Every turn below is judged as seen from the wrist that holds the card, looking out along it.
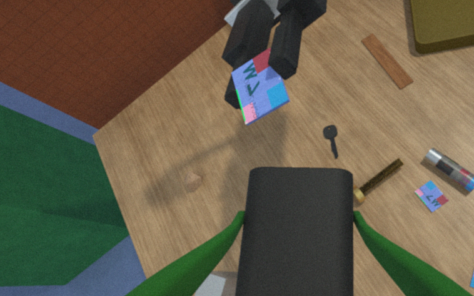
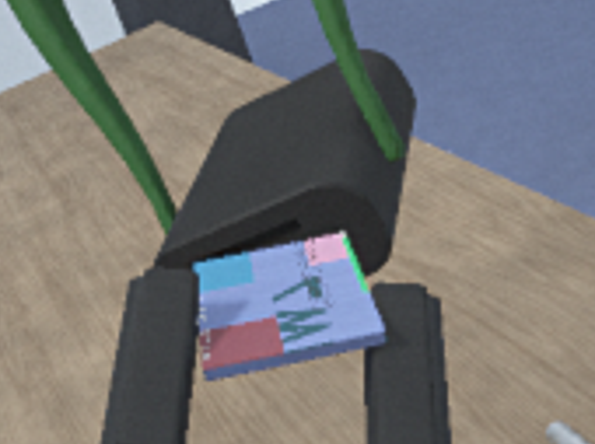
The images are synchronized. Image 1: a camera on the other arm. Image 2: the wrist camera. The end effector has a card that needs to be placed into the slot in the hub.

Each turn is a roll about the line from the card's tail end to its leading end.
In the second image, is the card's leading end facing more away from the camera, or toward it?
away
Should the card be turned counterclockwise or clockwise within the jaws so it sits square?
clockwise
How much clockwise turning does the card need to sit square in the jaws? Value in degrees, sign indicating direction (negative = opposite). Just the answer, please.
13.8
